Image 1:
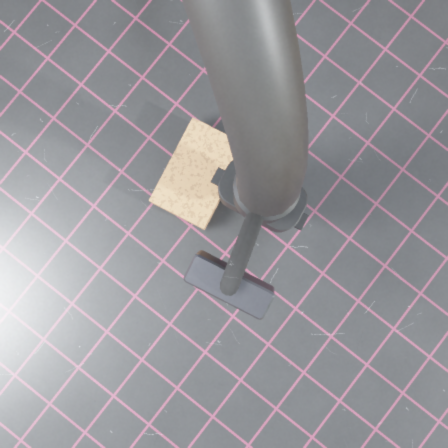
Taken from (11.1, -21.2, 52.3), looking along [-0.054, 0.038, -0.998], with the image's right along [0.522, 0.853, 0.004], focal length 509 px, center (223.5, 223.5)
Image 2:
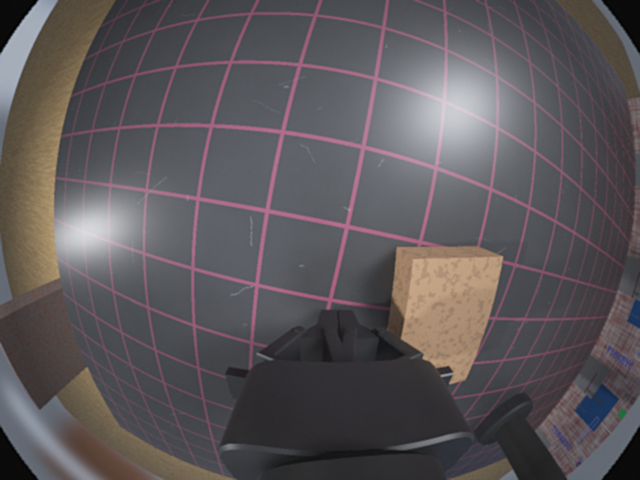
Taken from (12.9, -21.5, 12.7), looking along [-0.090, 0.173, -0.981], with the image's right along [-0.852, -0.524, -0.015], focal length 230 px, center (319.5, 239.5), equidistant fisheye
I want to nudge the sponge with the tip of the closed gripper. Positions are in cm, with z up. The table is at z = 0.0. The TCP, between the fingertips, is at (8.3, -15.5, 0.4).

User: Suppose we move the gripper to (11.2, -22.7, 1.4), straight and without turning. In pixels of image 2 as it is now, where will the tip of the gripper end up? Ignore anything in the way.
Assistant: (365, 193)

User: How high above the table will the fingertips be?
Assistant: 1.4 cm

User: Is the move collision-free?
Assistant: Yes
